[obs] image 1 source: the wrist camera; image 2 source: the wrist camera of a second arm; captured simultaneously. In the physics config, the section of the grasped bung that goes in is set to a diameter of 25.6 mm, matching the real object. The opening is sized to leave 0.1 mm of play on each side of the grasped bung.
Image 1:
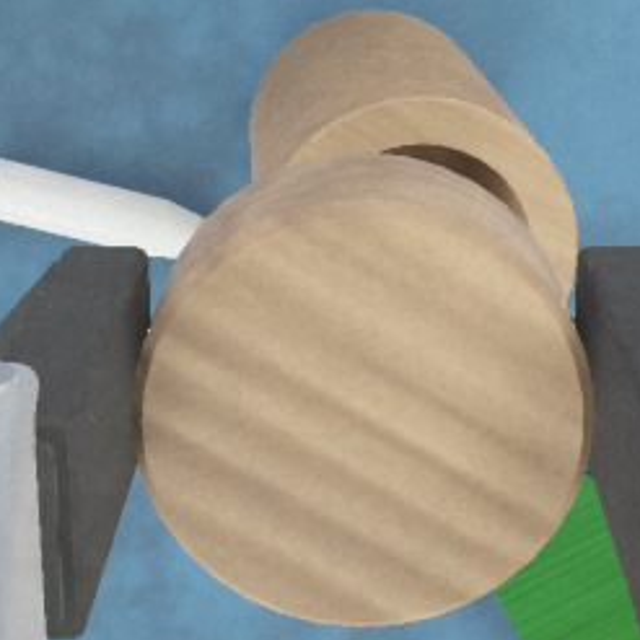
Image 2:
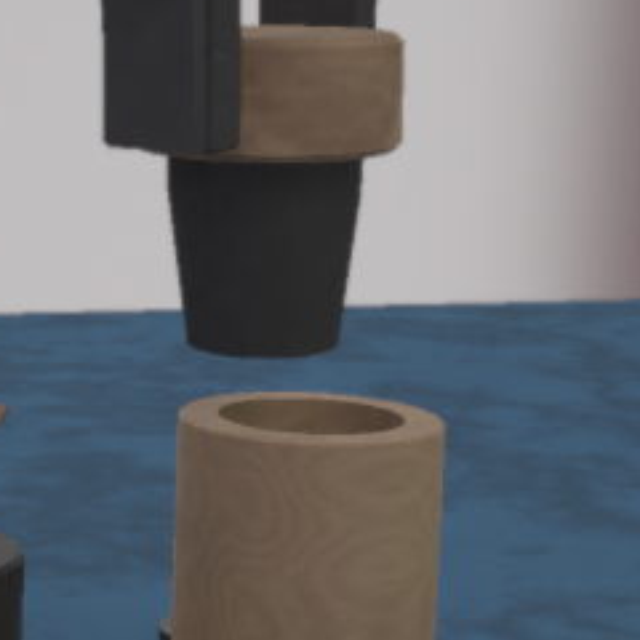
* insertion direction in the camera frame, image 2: [-0.04, 1.00, 0.09]
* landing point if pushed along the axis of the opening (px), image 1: [354, 218]
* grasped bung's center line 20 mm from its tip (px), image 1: [362, 321]
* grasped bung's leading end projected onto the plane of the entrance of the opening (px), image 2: [259, 419]
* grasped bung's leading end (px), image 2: [262, 341]
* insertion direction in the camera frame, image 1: [-0.09, -0.23, 0.97]
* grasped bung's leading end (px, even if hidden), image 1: [362, 249]
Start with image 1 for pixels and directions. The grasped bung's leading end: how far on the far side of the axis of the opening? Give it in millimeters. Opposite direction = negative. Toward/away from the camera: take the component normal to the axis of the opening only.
-6.5
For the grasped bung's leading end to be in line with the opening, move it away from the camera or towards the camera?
away
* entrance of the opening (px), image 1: [418, 255]
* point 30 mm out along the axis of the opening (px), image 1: [458, 359]
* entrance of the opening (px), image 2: [311, 415]
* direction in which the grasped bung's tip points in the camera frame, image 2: [-0.01, 0.99, 0.17]
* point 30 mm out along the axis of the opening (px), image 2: [320, 197]
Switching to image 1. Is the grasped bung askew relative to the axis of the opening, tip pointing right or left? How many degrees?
5° right
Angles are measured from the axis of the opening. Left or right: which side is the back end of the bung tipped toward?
Left
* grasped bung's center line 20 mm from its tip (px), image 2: [264, 193]
